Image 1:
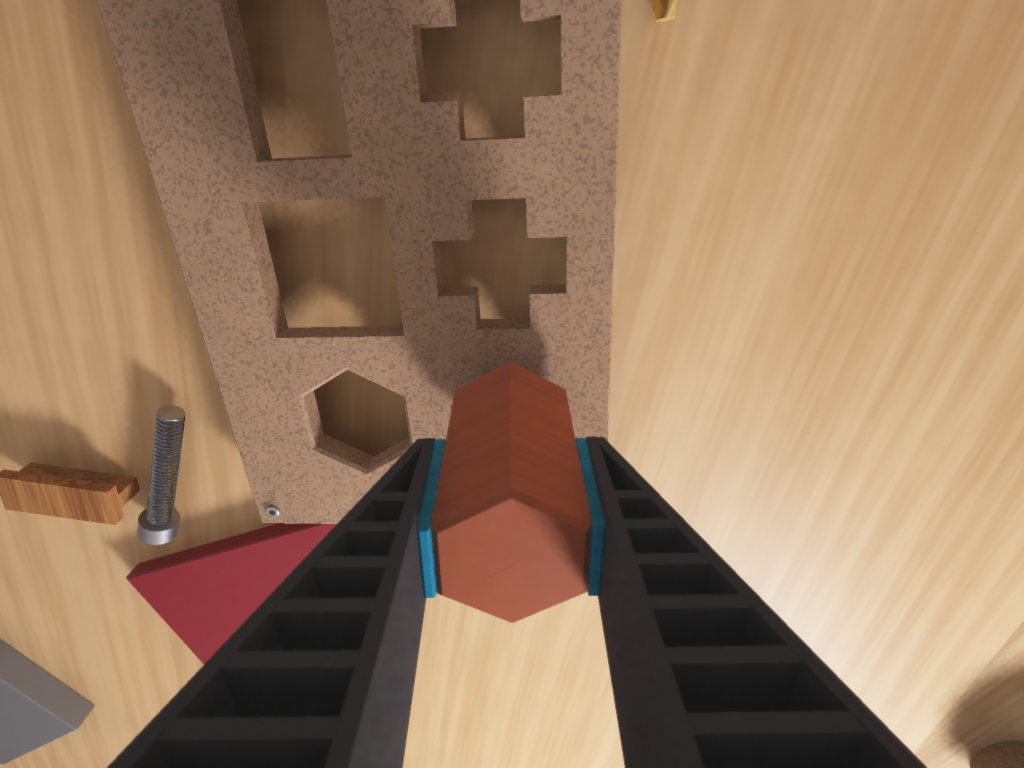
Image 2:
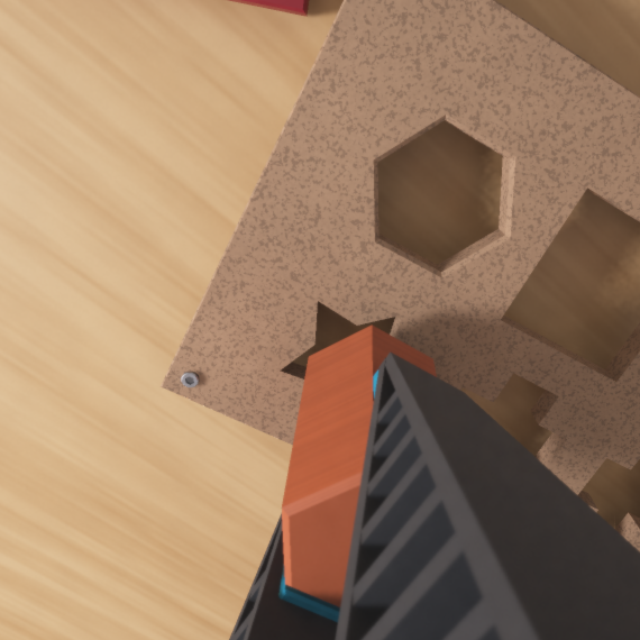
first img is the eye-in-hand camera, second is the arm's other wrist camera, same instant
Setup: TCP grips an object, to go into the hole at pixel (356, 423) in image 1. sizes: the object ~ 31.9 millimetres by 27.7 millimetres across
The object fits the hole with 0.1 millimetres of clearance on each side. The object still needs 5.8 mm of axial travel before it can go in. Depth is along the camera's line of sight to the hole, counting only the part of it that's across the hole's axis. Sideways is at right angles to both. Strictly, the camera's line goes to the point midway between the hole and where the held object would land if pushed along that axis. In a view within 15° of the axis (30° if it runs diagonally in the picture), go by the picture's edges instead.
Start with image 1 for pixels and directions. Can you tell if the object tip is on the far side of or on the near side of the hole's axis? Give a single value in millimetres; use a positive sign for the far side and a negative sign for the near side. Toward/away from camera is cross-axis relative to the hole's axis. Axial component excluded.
-23.6
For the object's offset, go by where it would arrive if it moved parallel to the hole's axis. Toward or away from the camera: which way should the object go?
Away from the camera
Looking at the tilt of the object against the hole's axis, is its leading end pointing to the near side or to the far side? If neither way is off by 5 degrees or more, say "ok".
ok
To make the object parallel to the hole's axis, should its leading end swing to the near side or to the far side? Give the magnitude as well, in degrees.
Near side, 2.0 degrees
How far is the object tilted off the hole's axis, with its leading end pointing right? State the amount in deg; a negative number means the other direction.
-4.3
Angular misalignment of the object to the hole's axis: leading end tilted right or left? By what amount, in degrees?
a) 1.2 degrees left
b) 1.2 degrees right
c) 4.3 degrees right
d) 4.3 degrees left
d
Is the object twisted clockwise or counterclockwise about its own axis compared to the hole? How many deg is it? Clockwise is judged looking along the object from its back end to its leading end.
Clockwise, 2.4 degrees
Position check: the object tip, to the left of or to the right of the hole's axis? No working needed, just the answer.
Right
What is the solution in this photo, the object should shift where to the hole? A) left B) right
A
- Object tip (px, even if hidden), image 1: (510, 415)
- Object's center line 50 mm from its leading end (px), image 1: (511, 554)
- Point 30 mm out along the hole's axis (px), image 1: (315, 490)
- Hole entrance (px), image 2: (443, 200)
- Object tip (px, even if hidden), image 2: (370, 386)
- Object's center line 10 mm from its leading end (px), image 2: (370, 409)
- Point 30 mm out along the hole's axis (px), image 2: (469, 229)
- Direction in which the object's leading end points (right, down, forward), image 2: [-0.01, -0.45, 0.89]
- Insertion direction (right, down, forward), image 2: [-0.05, -0.39, 0.92]
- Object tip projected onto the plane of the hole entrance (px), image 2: (369, 375)
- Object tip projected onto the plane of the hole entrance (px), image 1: (512, 404)
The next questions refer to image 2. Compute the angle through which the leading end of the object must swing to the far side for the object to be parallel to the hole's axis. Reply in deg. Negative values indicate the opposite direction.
3.3
